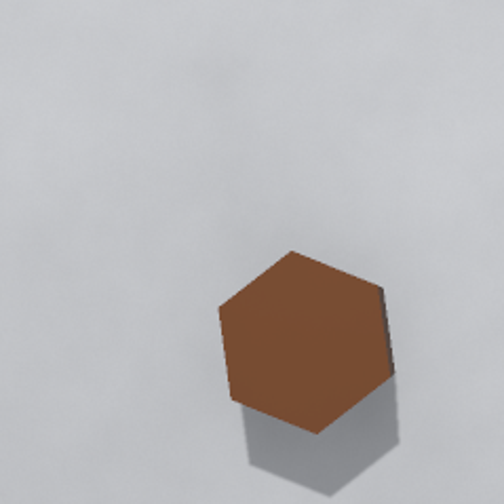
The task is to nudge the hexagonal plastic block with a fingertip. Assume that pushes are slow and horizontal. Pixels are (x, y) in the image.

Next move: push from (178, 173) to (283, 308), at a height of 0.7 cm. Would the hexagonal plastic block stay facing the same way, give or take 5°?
Yes.
